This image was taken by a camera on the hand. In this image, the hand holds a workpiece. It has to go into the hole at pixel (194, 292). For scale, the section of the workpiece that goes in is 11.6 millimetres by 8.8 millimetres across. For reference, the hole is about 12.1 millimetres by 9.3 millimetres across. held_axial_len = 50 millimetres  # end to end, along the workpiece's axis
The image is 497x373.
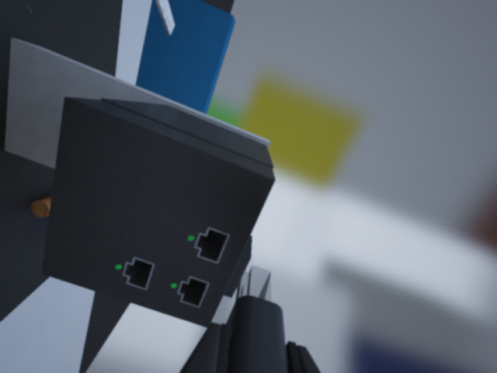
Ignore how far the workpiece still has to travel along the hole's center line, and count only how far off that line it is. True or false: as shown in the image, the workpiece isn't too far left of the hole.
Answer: True

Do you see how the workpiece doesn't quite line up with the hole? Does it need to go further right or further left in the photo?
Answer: It needs to go further left.

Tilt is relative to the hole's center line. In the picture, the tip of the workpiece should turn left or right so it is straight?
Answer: left

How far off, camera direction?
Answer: 16.2 mm too close to the camera.

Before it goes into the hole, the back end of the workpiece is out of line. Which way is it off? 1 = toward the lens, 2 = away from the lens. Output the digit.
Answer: 2

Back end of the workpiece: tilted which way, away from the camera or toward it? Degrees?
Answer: Away from the camera, 3°
